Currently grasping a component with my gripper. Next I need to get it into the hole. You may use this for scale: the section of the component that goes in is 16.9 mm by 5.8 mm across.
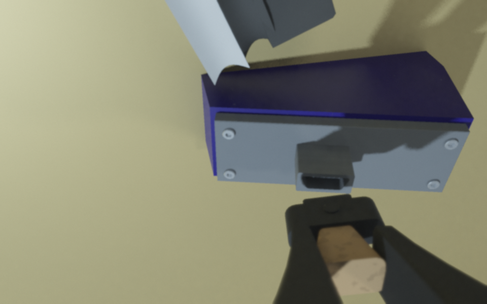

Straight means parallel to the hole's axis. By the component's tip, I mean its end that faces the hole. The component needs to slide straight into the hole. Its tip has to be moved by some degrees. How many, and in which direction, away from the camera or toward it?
13 degrees, toward the camera.
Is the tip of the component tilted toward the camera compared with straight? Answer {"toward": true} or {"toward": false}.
{"toward": false}
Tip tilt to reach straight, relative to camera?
13° toward the camera.
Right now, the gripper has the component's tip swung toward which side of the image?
Left
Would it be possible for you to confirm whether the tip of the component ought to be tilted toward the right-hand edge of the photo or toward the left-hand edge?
It ought to be tilted toward the right-hand edge.
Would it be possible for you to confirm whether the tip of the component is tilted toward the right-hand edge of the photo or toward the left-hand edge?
It is tilted toward the left-hand edge.
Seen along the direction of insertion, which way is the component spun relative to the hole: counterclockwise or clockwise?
It's spun counterclockwise.
